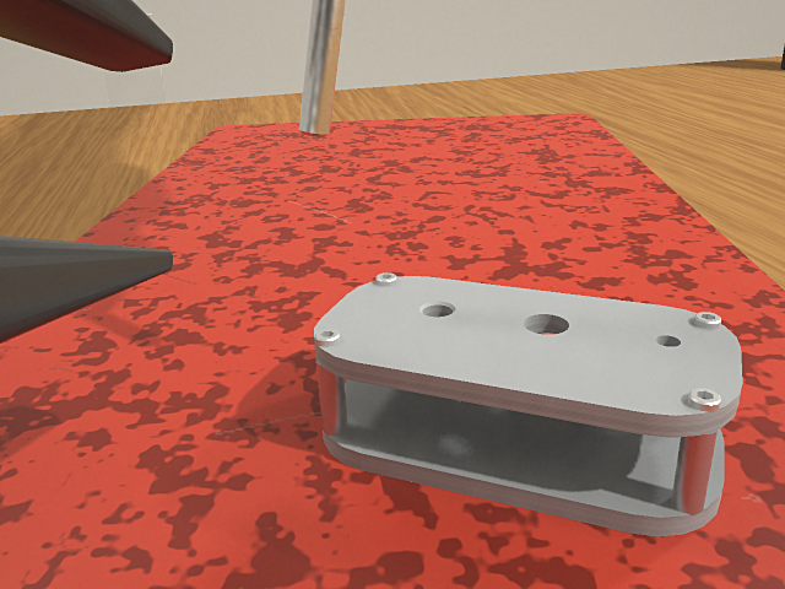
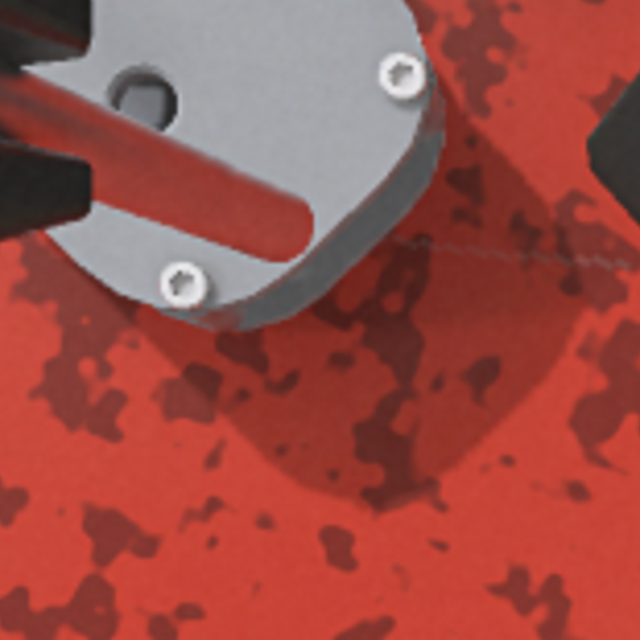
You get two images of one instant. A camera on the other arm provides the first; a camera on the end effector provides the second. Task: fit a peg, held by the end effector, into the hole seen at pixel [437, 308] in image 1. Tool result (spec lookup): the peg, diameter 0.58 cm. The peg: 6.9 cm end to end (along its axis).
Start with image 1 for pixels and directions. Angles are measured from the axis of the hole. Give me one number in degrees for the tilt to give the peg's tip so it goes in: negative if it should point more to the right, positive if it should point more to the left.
-11°

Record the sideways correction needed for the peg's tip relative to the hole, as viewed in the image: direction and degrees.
Right, 11°

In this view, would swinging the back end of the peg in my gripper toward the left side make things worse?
No

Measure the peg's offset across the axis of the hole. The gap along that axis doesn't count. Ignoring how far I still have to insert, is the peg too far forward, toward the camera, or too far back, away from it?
It's too far back.

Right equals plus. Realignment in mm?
22 mm

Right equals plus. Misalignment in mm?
-22 mm

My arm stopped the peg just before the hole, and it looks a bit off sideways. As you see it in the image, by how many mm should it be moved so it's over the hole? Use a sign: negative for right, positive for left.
-22 mm

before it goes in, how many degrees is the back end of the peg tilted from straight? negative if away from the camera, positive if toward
-4°

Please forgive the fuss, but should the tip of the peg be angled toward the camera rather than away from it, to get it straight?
No
